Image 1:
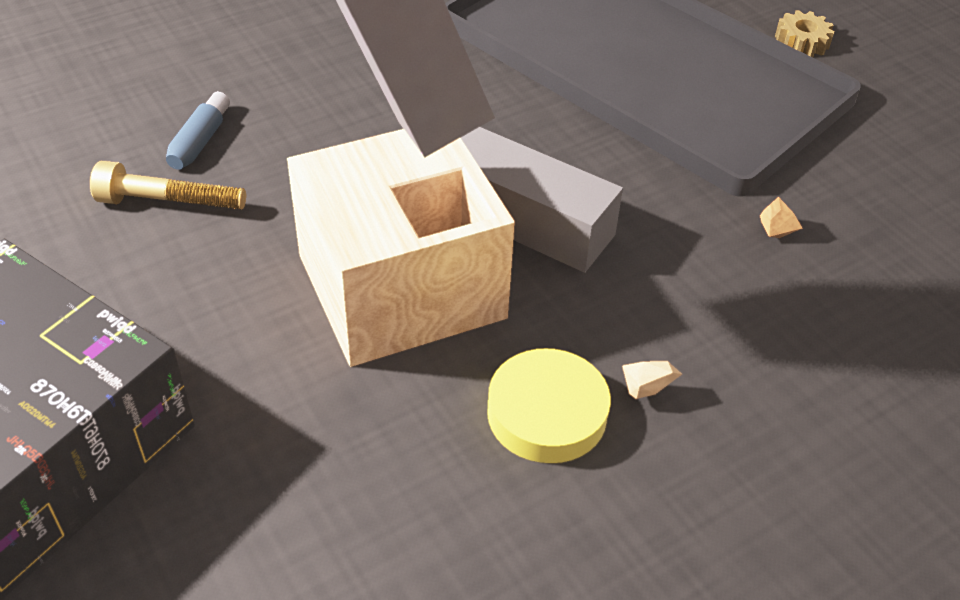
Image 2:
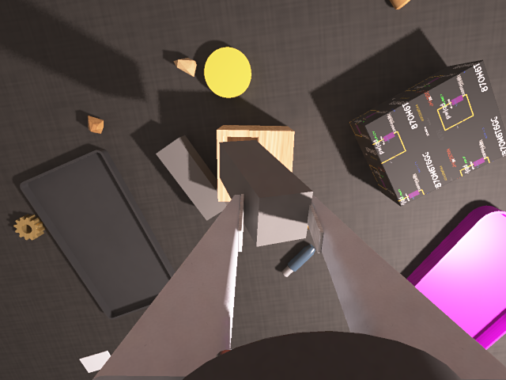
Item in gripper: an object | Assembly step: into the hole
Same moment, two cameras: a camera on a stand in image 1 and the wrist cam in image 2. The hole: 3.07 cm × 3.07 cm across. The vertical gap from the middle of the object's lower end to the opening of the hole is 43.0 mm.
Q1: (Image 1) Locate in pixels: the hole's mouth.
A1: (441, 201)

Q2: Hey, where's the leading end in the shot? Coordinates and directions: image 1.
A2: (445, 119)

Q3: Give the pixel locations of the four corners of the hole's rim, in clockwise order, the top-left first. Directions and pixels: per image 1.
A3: (391, 186), (462, 167), (493, 216), (419, 236)

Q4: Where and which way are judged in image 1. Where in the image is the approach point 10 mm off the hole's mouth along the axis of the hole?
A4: (441, 182)

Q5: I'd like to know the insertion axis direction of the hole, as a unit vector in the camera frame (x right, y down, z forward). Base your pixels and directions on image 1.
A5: [-0.03, 0.67, 0.74]

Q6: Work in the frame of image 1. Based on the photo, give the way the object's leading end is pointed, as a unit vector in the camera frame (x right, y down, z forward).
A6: [0.34, 0.65, 0.68]

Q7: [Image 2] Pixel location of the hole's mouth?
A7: (240, 153)

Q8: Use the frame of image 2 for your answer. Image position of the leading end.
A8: (237, 159)

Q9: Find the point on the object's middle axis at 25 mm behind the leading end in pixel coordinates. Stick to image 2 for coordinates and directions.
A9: (247, 171)

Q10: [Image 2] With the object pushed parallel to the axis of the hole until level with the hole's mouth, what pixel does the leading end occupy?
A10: (240, 150)

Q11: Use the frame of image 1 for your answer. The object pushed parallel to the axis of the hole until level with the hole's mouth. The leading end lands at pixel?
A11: (444, 206)

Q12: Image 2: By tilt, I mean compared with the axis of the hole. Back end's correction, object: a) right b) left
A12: b

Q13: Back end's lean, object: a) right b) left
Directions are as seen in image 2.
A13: a

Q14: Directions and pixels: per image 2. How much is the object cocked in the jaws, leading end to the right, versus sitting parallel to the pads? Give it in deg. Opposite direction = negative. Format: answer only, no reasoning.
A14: -18

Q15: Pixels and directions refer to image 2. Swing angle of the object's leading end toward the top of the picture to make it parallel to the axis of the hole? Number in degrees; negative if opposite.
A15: -10

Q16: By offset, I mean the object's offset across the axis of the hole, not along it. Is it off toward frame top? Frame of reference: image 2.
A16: Yes
